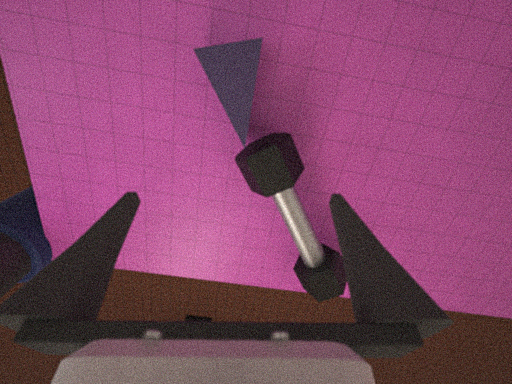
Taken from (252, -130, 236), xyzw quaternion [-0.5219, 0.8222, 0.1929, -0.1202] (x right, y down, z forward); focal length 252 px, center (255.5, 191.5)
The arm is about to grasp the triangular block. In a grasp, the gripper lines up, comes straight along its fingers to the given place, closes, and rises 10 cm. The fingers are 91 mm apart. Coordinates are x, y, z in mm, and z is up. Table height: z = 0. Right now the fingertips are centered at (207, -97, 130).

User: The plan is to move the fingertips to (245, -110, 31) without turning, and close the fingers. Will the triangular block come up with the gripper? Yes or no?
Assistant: Yes
